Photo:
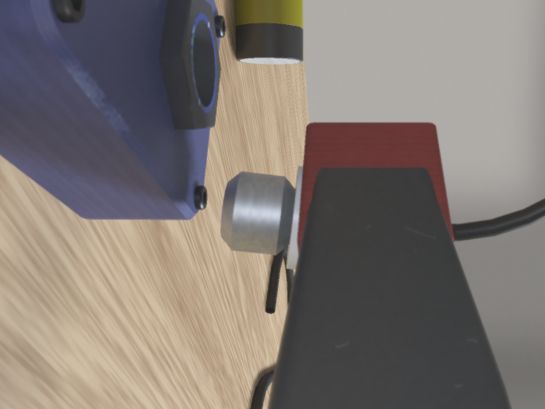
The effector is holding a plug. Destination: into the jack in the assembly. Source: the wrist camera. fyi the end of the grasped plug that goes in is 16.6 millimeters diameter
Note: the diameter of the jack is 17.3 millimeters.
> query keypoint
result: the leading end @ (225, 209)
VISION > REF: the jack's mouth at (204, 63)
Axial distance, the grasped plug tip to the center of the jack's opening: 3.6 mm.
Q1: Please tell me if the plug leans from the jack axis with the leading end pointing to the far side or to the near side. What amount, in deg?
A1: near side, 6°
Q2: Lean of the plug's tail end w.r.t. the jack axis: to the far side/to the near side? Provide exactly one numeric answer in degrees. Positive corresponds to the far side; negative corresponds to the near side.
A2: 6
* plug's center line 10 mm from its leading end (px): (273, 214)
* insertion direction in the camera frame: [-1.00, -0.01, 0.01]
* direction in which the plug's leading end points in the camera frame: [-0.99, -0.12, -0.11]
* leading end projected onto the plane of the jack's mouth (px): (207, 209)
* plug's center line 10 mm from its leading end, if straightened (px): (273, 209)
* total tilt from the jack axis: 9°
